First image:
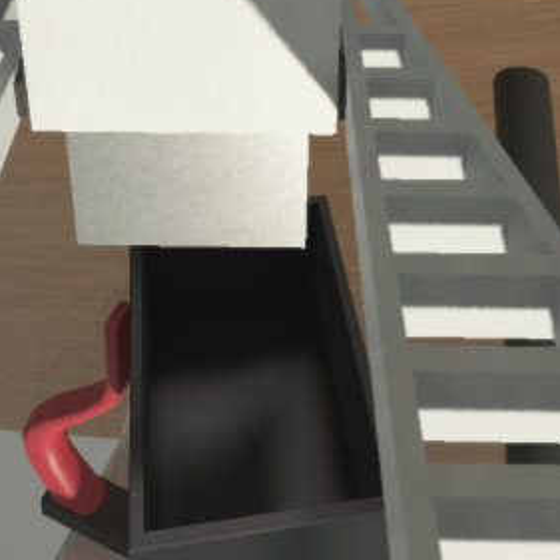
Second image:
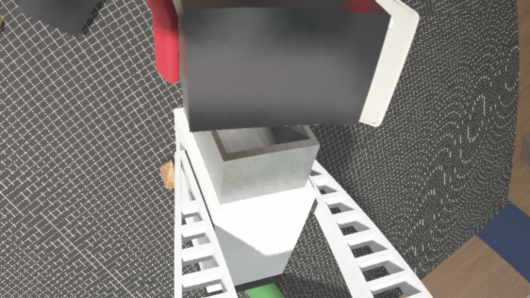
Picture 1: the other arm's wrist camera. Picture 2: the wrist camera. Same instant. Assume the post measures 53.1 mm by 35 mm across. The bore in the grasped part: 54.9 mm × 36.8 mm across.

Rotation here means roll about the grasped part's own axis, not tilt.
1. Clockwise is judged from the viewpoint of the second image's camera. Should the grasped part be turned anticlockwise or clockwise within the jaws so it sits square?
anticlockwise
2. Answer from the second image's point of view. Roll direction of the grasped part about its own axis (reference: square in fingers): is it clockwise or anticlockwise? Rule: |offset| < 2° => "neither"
clockwise
